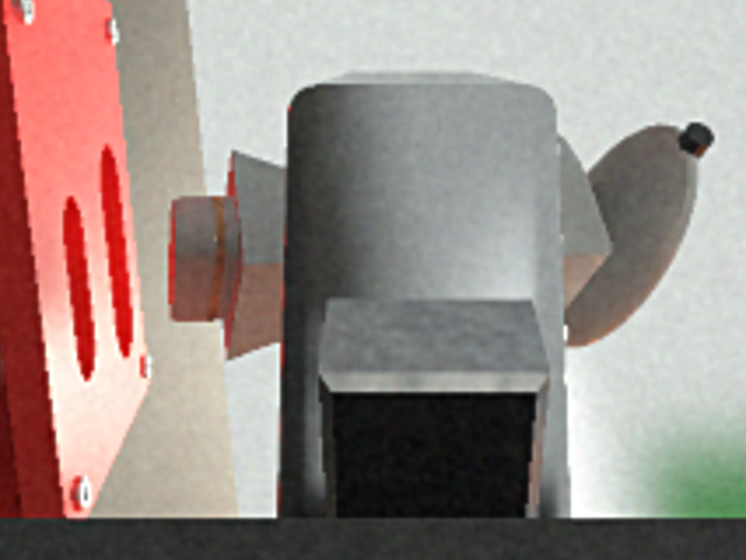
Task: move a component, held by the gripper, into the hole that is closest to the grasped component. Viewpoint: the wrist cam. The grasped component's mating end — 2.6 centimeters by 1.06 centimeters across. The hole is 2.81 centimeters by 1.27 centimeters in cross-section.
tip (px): [171, 263]
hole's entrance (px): [80, 289]
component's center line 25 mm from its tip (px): [336, 257]
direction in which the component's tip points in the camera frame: [-0.96, 0.03, -0.29]
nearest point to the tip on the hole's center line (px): [175, 282]
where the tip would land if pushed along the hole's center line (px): [74, 270]
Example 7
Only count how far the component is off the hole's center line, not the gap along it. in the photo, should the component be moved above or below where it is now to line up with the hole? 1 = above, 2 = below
2
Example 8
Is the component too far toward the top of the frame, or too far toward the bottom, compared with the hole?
Too far toward the top
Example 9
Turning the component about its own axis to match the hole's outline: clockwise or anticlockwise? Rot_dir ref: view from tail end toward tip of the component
clockwise
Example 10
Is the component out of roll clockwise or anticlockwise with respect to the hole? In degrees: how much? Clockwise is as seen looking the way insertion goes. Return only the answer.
48.5° anticlockwise
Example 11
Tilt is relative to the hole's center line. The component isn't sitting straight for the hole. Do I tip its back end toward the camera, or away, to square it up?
Toward
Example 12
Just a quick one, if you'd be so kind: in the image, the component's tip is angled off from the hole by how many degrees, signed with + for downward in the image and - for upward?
-2.0°
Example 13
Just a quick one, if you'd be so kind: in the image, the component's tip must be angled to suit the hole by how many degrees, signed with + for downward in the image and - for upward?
+2.0°
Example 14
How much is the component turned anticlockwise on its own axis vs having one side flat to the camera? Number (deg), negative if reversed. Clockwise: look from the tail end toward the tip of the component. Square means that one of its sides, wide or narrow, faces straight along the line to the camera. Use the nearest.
-31.0
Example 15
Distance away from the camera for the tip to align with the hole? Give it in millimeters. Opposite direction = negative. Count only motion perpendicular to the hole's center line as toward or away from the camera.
3
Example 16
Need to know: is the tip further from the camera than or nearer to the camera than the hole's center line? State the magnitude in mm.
3 mm nearer
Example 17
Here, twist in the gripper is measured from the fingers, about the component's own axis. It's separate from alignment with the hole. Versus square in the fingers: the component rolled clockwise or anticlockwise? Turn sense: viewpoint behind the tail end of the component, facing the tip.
anticlockwise
